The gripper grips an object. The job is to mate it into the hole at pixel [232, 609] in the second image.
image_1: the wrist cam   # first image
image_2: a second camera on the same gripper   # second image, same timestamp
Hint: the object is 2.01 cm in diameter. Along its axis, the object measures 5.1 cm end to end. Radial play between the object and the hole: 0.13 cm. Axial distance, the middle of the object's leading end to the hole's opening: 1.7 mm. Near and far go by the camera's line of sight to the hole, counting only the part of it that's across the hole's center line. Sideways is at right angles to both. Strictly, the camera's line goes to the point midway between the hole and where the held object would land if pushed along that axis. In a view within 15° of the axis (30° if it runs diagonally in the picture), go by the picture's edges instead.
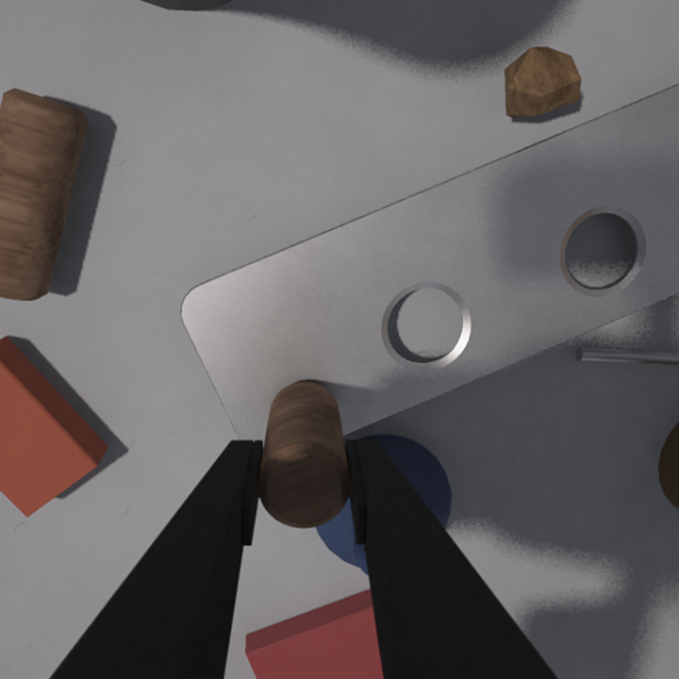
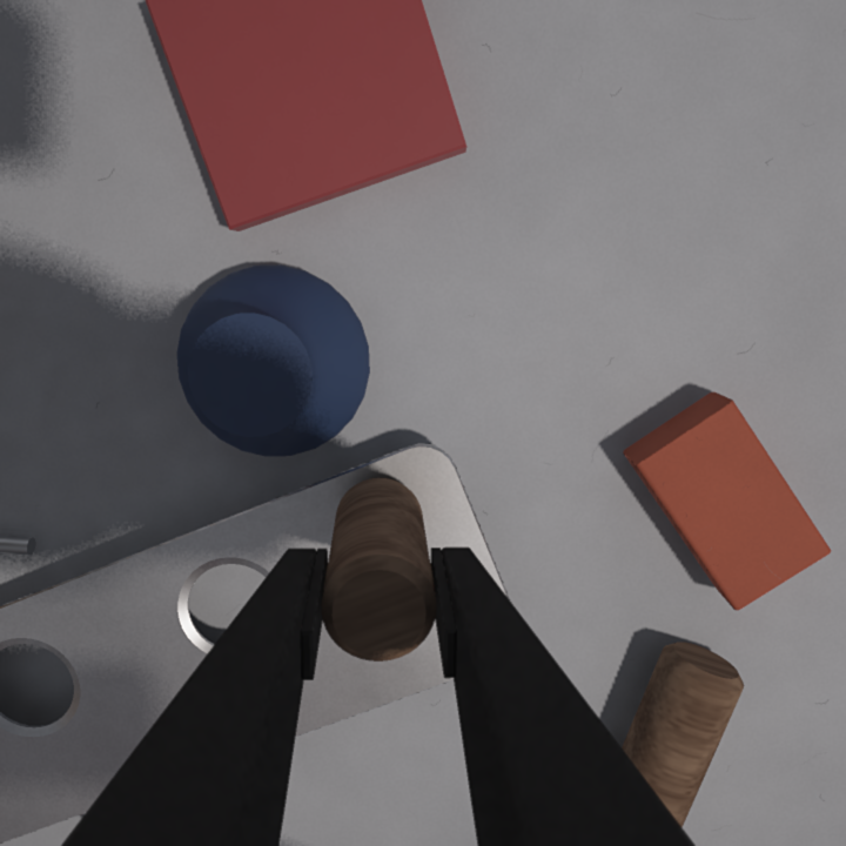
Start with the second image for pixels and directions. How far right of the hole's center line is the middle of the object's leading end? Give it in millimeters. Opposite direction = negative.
22.3

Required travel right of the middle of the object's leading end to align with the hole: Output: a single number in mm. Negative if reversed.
-22.3

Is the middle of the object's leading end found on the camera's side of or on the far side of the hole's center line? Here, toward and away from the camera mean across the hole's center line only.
camera's side

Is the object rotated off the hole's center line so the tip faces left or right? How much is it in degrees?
4° left

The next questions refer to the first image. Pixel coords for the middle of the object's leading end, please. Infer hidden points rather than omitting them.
[304, 413]

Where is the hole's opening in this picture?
[426, 327]

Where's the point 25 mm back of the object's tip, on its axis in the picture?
[304, 445]

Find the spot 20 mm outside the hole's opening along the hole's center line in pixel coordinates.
[445, 344]

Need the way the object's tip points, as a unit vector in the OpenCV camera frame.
[-0.05, -0.21, 0.98]

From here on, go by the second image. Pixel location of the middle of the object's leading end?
[379, 516]

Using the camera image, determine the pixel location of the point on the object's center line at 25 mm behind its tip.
[379, 557]

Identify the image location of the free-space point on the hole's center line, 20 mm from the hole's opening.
[209, 648]

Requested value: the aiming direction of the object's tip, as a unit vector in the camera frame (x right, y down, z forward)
[-0.05, -0.21, 0.98]

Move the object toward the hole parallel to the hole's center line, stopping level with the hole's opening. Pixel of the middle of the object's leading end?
[379, 514]

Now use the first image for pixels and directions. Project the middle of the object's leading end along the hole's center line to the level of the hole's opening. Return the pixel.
[304, 411]
